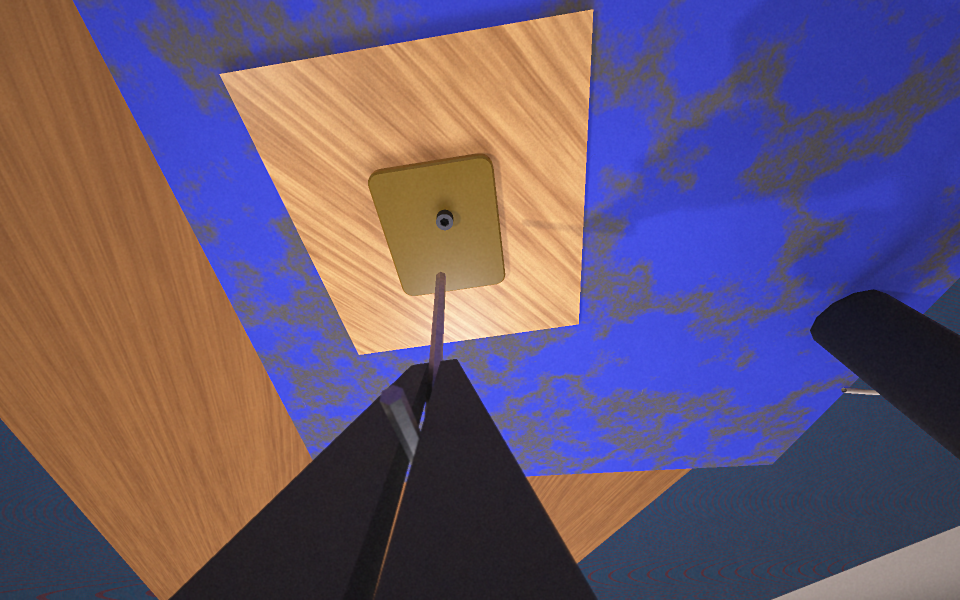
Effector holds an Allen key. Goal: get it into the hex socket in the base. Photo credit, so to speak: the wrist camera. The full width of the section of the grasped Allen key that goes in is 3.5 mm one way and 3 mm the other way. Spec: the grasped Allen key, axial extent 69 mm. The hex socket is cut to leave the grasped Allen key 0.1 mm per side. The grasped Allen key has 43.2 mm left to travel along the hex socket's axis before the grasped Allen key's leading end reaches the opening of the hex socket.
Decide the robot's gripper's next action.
It's lined up and straight, so push it straight in.
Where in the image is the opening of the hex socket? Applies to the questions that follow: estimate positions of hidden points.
(444, 222)
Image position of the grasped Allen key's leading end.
(441, 275)
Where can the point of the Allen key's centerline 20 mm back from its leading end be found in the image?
(438, 312)
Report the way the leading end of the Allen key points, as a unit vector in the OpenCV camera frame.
[-0.06, -0.60, 0.80]
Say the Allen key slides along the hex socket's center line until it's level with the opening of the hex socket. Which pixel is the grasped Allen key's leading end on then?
(444, 222)
